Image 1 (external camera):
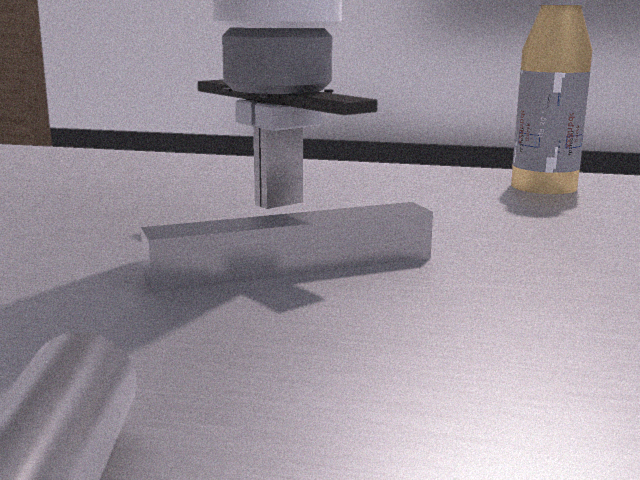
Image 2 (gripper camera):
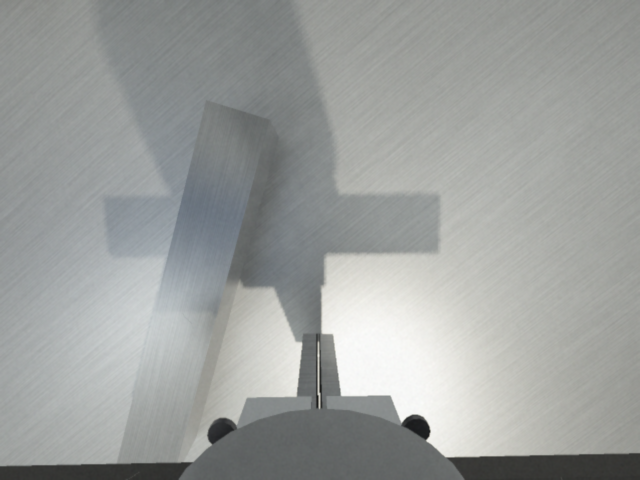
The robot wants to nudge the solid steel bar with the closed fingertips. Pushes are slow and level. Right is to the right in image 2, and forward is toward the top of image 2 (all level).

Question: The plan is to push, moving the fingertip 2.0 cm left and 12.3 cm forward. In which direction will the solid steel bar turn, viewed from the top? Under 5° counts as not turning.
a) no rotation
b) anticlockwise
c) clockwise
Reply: a

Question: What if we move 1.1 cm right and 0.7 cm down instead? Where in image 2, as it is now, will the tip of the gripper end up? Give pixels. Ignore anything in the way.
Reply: [346, 354]

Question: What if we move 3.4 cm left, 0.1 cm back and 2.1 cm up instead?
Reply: [211, 400]
